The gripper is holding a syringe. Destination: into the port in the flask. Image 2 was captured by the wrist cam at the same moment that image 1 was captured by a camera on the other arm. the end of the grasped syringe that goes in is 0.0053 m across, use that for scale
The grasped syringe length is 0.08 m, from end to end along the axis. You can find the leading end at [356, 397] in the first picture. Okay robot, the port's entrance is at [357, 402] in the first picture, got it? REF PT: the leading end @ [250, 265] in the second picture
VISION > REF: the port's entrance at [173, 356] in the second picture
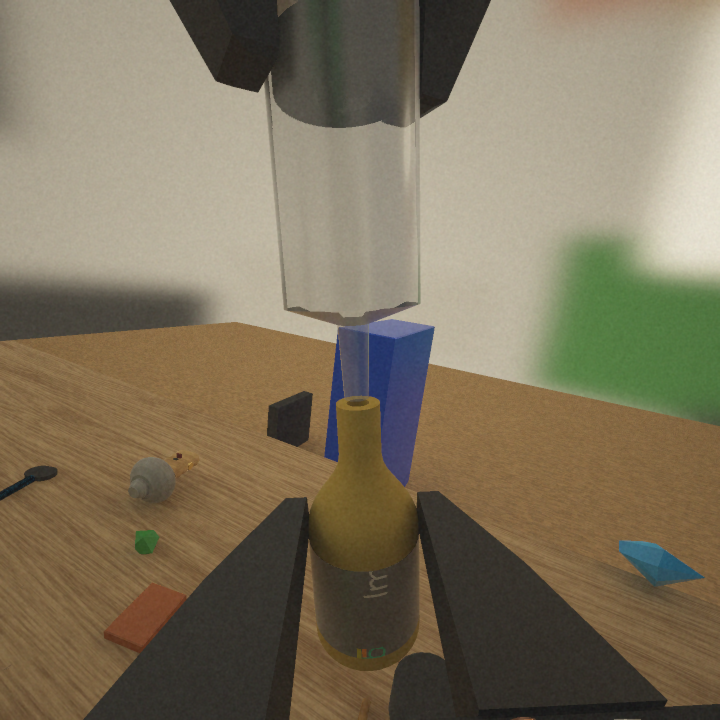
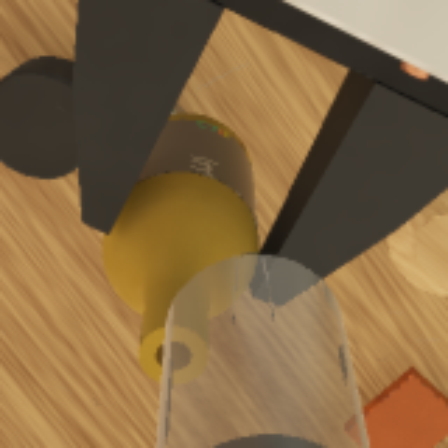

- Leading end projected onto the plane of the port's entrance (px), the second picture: [248, 231]
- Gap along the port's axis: 10 mm
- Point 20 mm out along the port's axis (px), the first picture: [354, 322]
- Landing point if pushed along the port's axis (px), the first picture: [358, 449]
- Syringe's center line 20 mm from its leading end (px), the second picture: [255, 352]
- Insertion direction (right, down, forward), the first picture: [0.04, 0.98, 0.21]
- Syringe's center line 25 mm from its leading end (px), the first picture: [349, 246]
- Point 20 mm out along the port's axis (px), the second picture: [167, 445]
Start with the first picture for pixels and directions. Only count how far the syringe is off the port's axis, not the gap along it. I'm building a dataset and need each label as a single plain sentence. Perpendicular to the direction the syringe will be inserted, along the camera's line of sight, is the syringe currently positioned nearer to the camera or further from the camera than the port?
It is positioned nearer to the camera.
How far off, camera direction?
25 mm too close to the camera.
